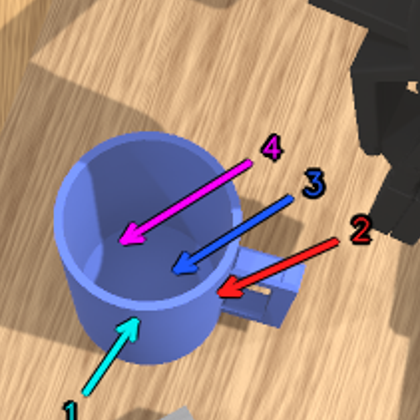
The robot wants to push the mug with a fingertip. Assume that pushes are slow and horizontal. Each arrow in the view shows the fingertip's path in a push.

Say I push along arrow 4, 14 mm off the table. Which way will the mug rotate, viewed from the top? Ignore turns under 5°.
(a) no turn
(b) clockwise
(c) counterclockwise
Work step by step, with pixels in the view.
The push goes from (248, 163) to (123, 240).
In the view, it goes mostly left.
The center of mass is at (161, 268). Projected to the push's height, it's at (161, 285).
The push's line passes above the center of mass.
Pushing left, above the center of mass, turns it counterclockwise.
Answer: c
